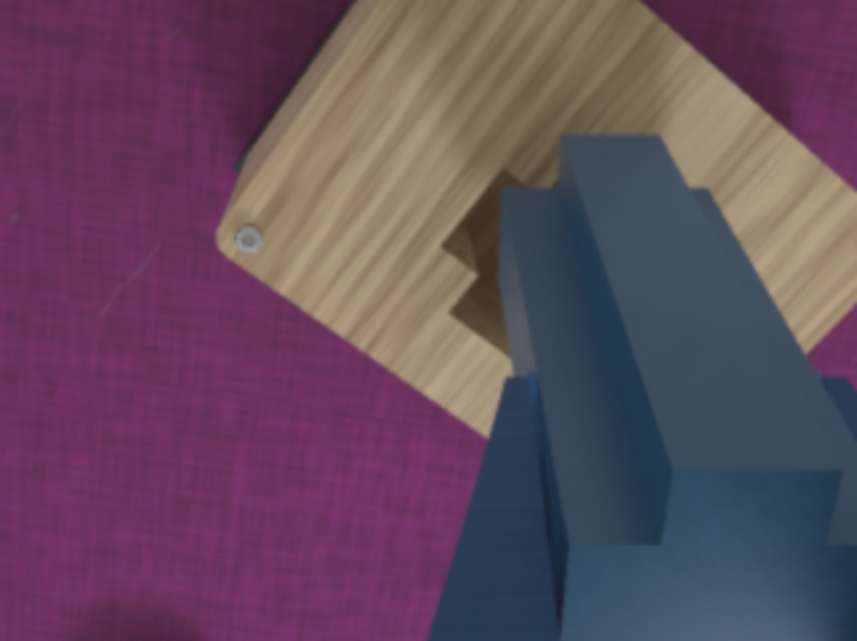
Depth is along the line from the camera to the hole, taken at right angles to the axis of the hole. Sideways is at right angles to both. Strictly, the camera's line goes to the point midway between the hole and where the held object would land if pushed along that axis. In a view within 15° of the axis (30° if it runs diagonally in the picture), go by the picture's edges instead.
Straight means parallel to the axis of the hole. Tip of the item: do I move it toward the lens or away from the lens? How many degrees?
Away from the lens, 5°
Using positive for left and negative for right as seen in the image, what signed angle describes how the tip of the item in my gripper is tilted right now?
-4°
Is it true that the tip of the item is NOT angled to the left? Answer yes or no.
yes
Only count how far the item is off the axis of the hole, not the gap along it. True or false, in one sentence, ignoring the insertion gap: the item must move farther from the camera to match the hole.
True, it must move farther from the camera.
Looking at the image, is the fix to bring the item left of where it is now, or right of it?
The fix is to bring it left.
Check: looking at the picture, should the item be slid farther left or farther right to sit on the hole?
Farther left
